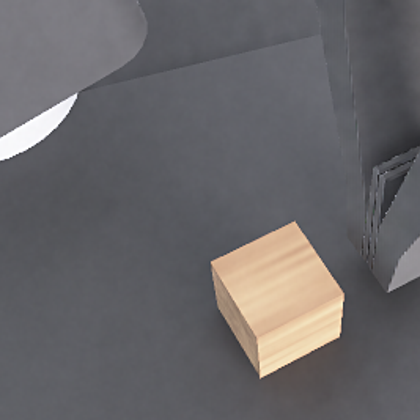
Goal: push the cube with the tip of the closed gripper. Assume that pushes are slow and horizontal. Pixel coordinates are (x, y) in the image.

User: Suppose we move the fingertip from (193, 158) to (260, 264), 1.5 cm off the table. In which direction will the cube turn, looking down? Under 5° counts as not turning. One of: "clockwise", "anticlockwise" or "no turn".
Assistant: no turn
